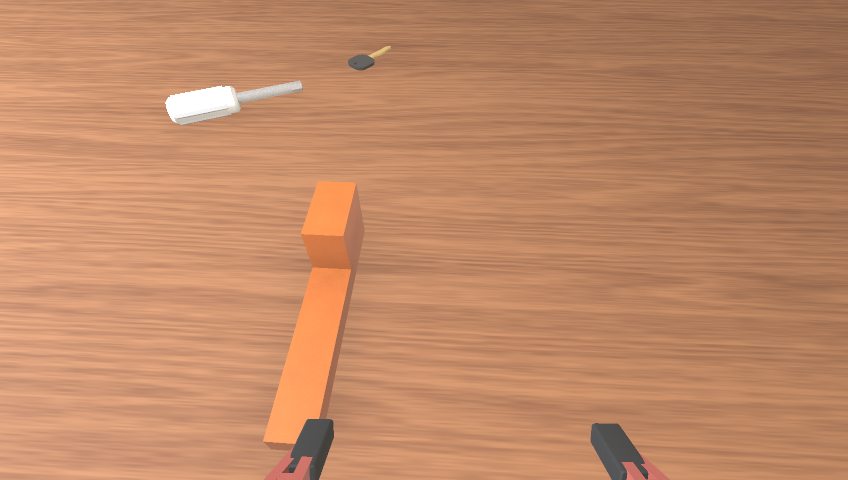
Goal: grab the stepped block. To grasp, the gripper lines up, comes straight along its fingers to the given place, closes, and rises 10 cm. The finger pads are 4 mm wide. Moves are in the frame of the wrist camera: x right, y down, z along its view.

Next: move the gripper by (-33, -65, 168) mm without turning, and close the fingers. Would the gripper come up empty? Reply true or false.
true

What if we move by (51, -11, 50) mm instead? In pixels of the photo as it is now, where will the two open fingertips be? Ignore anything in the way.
(475, 352) and (664, 355)

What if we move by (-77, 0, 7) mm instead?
(108, 419) and (350, 423)

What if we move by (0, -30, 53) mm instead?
(359, 308) and (543, 310)

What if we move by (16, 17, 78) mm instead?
(399, 393) and (562, 395)

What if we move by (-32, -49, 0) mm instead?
(234, 273) and (490, 275)

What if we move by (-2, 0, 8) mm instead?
(332, 418) and (574, 422)

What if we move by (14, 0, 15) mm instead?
(382, 409) and (613, 413)
